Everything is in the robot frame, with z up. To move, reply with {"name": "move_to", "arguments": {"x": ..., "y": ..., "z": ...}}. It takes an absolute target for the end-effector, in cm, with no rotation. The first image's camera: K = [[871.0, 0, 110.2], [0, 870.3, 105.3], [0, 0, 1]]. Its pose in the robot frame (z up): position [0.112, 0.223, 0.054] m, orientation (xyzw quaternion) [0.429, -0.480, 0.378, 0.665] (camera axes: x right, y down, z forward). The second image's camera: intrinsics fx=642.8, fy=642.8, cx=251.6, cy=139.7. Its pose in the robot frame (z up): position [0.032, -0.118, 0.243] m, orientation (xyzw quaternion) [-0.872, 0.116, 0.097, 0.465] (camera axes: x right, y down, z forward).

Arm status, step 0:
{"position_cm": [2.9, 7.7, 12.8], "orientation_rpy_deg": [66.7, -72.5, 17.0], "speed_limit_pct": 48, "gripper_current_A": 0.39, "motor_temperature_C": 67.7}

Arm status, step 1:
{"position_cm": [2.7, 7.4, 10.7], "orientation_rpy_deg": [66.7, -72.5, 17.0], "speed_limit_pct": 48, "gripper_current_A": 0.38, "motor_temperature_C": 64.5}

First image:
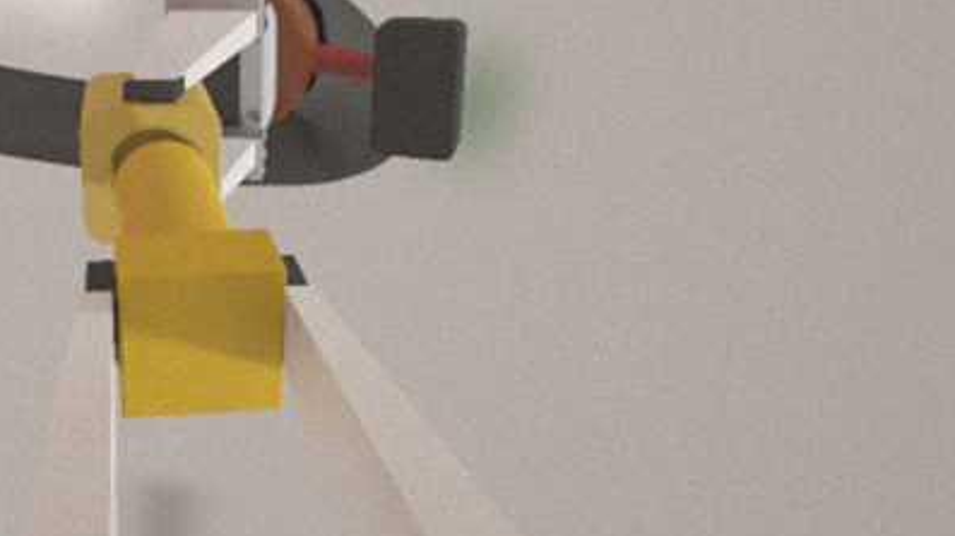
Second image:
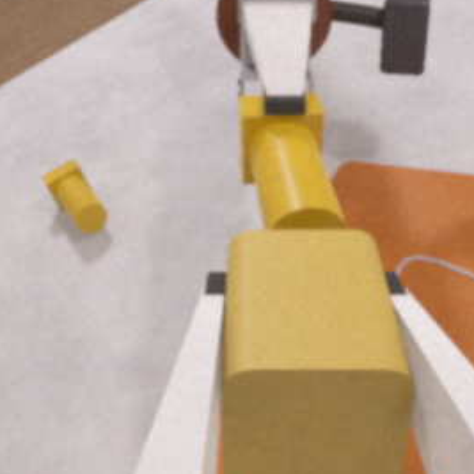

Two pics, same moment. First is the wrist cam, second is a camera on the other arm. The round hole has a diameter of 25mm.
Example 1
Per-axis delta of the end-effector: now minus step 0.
[-0.2, -0.3, -2.1]
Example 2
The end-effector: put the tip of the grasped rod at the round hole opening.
{"name": "move_to", "arguments": {"x": 2.3, "y": 5.7, "z": 10.8}}
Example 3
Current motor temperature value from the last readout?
64.5 C
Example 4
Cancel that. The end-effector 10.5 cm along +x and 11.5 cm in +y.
{"name": "move_to", "arguments": {"x": 13.2, "y": 18.9, "z": 10.7}}
